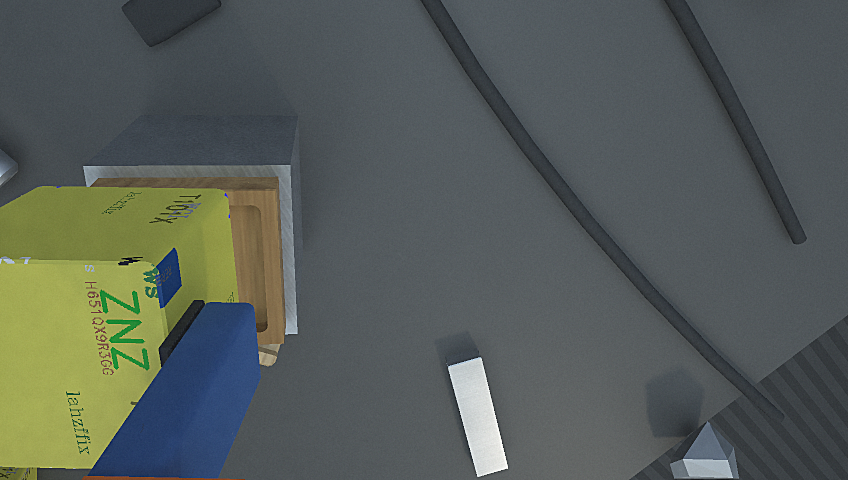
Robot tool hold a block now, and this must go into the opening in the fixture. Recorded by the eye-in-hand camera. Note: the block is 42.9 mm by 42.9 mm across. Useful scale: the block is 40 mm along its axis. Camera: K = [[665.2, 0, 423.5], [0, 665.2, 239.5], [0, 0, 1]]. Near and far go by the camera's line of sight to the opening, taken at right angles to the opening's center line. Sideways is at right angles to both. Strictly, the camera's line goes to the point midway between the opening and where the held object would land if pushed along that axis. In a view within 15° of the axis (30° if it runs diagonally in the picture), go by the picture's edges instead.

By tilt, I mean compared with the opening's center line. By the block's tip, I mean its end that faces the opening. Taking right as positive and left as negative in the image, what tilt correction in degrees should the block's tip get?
-8.2°
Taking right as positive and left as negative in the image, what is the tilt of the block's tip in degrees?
8.2°
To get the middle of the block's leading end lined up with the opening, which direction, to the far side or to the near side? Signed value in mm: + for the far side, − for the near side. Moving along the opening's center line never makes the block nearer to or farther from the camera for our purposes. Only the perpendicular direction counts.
+19.0
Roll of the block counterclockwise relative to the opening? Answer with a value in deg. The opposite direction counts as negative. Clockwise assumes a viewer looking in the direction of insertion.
+1.4
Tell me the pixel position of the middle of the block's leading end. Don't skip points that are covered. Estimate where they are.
(144, 275)
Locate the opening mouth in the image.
(191, 273)
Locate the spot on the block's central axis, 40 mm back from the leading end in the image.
(52, 371)
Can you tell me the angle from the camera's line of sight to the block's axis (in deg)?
34.0°
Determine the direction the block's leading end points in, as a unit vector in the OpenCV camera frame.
[0.02, -0.37, 0.93]
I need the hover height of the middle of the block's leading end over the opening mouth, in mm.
45.8 mm
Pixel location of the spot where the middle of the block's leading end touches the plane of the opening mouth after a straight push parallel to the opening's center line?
(182, 206)
